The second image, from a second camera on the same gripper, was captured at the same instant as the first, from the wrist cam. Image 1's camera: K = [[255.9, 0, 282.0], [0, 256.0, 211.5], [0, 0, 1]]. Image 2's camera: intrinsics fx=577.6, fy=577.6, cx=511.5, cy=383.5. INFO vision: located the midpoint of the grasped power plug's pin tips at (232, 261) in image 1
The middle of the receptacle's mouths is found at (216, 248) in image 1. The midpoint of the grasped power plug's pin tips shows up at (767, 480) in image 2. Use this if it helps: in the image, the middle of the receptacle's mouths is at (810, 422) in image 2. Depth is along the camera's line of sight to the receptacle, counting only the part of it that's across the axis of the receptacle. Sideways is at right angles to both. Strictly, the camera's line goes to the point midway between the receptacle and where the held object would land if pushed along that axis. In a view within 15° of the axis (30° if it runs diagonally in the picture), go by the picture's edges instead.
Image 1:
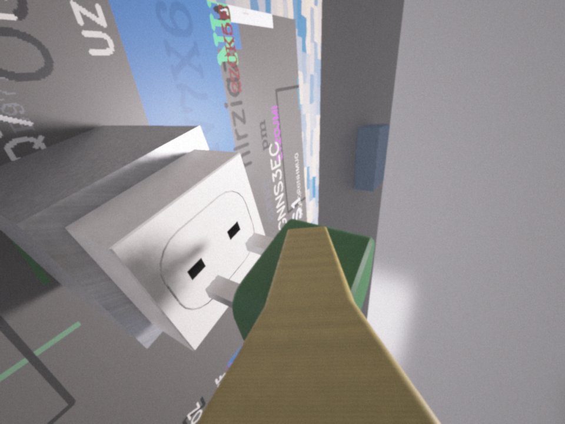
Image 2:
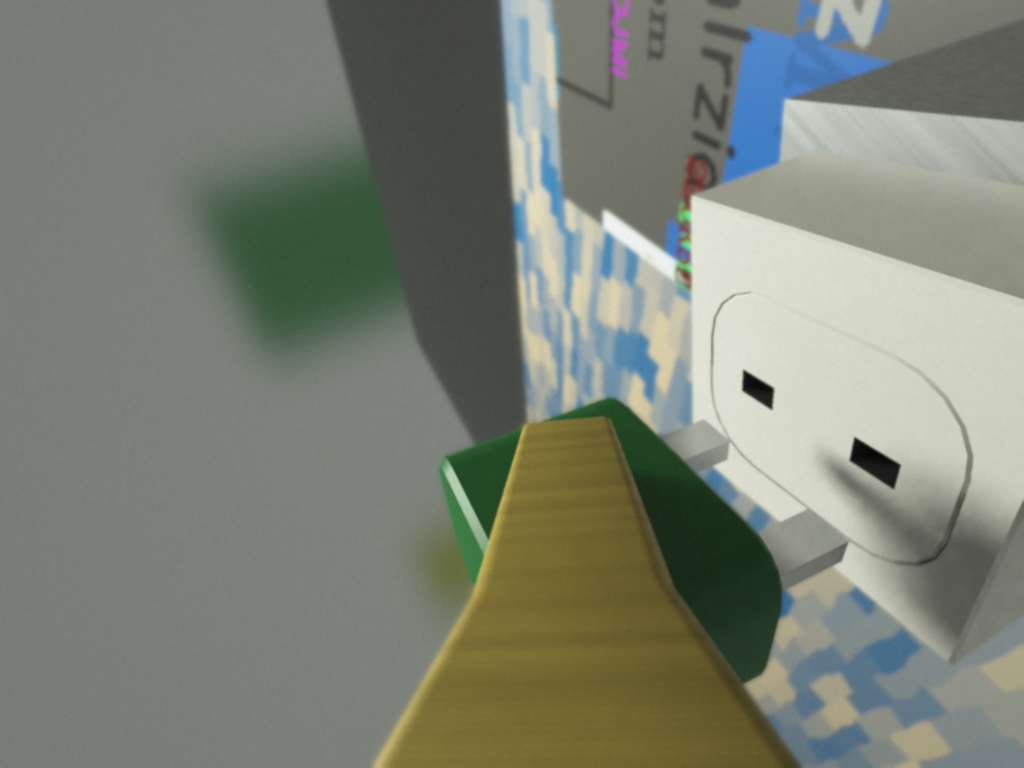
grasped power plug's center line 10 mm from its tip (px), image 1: (255, 270)
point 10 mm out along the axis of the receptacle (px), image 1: (236, 254)
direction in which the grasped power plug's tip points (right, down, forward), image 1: [-0.88, -0.20, 0.44]
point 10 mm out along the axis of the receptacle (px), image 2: (759, 448)
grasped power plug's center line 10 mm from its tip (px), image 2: (711, 505)
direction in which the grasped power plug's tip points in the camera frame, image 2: [0.92, -0.31, 0.26]
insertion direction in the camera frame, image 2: [0.89, -0.38, 0.25]
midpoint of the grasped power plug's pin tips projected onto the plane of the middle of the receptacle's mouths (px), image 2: (831, 446)
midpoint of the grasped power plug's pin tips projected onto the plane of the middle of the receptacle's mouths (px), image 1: (207, 252)
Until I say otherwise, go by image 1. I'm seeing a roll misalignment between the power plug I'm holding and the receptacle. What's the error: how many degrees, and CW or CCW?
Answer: 2° CW
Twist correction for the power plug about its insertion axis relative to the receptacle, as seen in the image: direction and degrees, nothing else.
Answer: counterclockwise 2°
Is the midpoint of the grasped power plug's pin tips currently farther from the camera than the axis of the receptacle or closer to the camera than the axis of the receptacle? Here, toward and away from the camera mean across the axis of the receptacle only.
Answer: closer
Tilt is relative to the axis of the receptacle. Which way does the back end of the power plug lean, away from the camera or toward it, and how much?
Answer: Away from the camera, 4 degrees.
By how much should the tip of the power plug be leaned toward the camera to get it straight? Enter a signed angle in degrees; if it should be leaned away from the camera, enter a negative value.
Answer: -4°
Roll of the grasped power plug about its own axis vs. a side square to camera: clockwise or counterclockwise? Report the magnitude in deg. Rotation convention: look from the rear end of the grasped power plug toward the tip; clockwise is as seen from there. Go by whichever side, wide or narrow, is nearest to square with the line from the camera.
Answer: 33° clockwise
